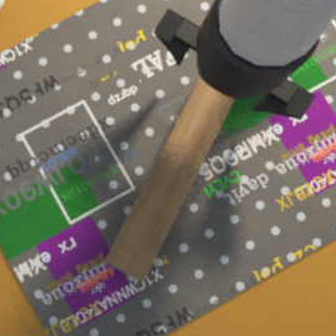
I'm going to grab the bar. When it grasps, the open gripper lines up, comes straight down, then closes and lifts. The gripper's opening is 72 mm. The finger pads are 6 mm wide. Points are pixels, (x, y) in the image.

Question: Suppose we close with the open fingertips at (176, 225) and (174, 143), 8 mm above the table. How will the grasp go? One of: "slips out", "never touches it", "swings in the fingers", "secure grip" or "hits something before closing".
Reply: hits something before closing
